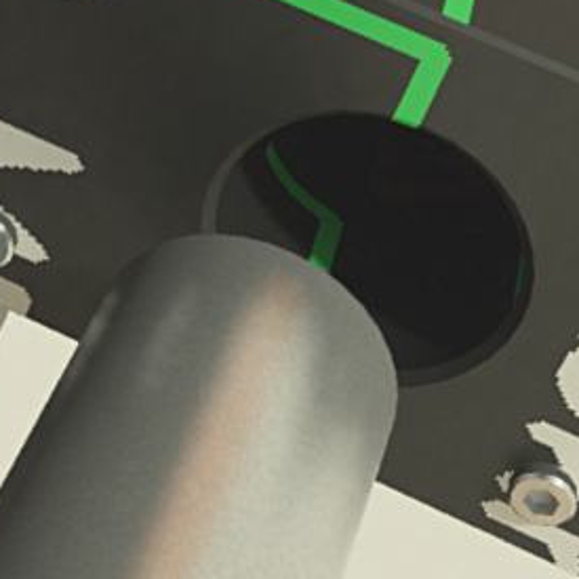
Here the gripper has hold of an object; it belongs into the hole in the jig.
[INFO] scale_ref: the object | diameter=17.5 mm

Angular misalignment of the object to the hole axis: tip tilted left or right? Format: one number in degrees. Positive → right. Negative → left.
3
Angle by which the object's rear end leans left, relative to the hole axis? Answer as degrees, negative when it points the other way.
3
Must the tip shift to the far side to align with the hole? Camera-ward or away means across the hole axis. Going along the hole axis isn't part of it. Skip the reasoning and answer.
No
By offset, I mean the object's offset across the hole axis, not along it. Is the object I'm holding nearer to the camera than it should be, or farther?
It's farther than it should be.
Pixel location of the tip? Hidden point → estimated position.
[252, 344]
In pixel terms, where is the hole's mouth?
[363, 252]
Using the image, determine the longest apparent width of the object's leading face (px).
239 px
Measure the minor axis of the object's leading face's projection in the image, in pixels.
179 px
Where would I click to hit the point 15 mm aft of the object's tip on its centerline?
[177, 518]
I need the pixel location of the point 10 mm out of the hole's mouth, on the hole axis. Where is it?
[335, 356]
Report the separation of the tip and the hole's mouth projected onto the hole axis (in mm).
7.4 mm
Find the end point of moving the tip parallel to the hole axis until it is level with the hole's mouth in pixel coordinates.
[277, 268]
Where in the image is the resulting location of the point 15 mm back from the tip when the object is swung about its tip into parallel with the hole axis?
[193, 523]
